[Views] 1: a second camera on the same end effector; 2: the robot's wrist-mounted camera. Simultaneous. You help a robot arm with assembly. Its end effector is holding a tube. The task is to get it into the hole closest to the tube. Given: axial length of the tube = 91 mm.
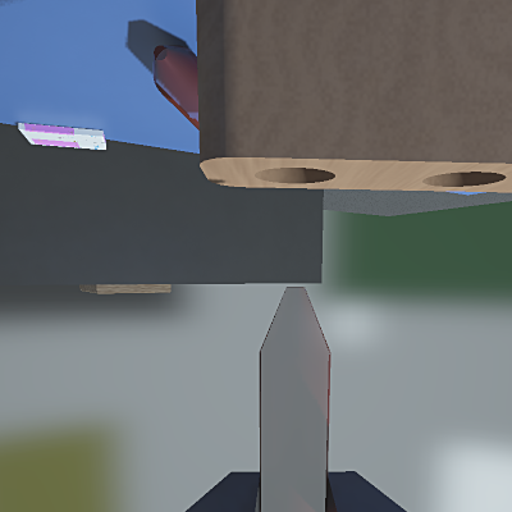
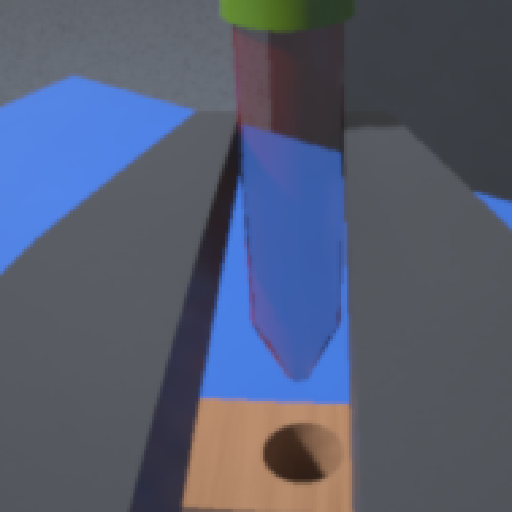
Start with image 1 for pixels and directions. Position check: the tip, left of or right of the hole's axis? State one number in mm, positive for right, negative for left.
+0.5
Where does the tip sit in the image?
(295, 287)
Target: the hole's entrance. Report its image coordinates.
(294, 176)
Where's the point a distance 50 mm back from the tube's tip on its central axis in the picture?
(293, 471)
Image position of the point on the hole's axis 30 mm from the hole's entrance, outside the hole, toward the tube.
(293, 299)
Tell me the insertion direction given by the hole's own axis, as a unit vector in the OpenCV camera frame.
[0.01, -0.98, -0.18]
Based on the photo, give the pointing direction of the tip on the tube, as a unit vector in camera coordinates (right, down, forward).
[0.01, -0.98, -0.18]
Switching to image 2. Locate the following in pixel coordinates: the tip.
(298, 374)
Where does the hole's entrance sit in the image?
(303, 452)
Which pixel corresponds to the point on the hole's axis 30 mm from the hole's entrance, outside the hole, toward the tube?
(300, 364)
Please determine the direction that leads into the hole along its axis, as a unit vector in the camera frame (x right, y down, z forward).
[0.00, 0.89, 0.46]
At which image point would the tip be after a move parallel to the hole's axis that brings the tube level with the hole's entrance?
(301, 452)
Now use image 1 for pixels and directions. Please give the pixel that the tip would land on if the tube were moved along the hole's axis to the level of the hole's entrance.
(296, 176)
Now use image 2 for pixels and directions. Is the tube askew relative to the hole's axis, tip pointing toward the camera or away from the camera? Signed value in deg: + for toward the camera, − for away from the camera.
0
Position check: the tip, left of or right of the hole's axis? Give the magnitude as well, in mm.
Left, 0.5 mm
